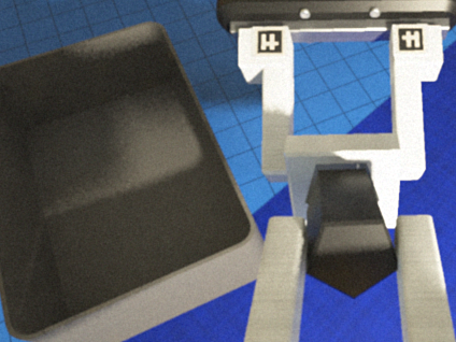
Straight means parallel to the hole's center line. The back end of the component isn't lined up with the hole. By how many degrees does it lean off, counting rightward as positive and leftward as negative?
+4°

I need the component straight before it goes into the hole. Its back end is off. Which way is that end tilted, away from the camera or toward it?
Toward the camera.
